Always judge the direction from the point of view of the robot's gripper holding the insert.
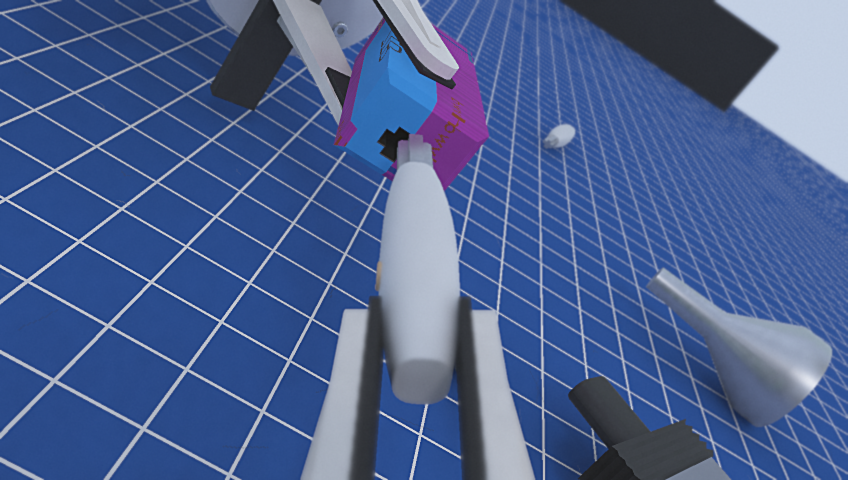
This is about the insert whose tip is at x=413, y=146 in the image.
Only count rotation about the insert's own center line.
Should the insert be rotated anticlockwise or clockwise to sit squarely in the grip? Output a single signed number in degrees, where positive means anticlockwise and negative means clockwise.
7
